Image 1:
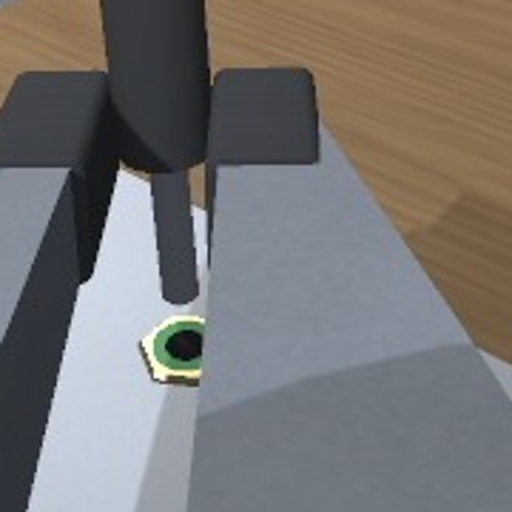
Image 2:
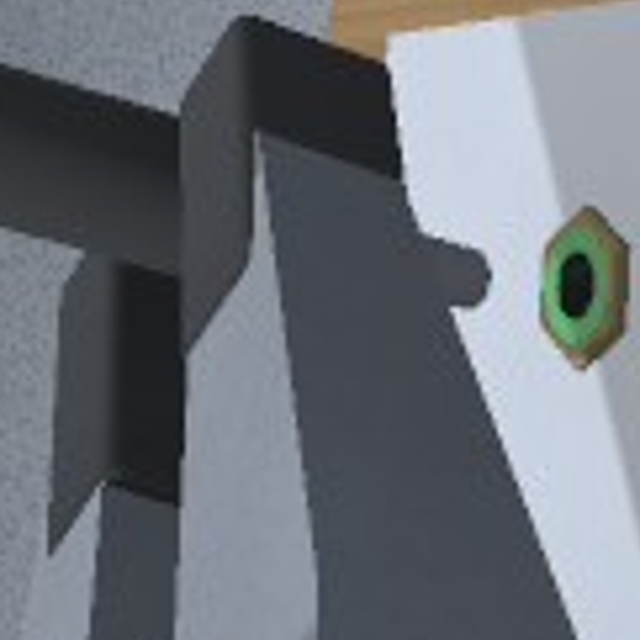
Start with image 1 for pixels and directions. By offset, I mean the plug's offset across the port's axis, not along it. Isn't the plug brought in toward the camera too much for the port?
Yes

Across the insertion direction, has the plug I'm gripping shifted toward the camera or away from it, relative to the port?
It has shifted toward the camera.

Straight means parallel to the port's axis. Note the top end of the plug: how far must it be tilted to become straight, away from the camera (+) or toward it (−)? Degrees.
-7°
